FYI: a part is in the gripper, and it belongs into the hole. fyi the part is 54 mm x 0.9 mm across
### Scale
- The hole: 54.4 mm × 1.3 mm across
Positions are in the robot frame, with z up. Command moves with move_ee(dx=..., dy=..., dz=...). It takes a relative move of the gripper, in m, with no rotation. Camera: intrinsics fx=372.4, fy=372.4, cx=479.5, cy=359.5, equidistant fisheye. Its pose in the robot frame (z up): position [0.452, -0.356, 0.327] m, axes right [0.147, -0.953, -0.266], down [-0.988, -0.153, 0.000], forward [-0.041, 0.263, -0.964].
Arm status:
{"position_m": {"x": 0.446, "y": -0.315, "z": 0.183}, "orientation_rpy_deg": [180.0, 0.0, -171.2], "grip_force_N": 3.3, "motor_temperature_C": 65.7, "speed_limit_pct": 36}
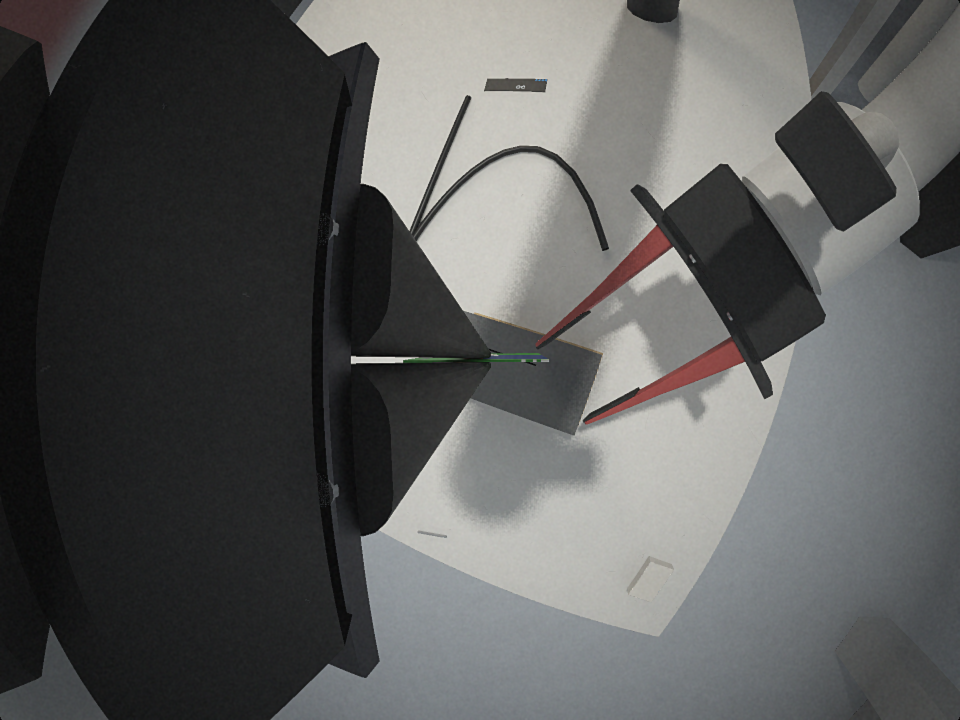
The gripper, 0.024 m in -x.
move_ee(dx=-0.024, dy=0.000, dz=0.000)
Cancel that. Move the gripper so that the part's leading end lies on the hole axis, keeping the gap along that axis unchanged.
move_ee(dx=0.001, dy=0.005, dz=0.000)
